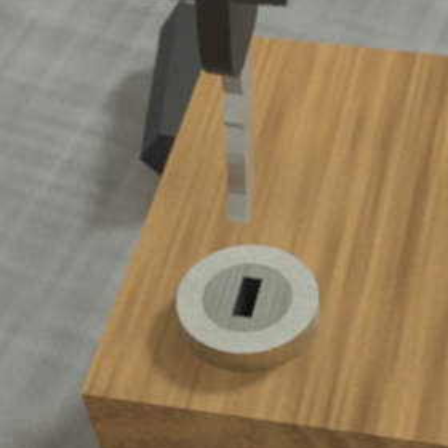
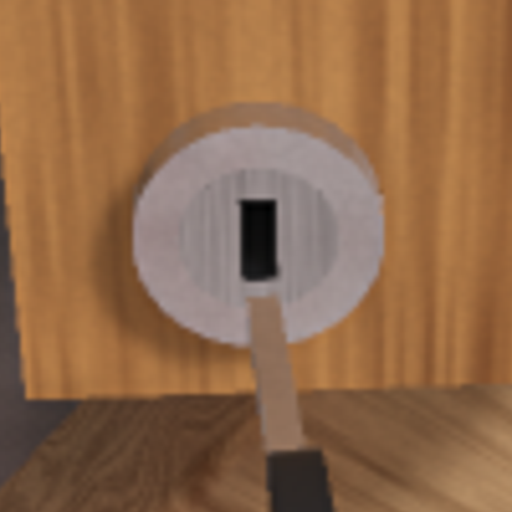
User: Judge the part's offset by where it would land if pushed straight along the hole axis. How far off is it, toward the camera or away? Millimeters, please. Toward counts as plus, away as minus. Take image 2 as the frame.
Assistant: +2 mm

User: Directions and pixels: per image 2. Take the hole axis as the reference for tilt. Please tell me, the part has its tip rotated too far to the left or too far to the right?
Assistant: Too far to the left.

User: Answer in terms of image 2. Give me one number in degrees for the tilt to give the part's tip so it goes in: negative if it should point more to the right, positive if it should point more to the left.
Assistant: -4°
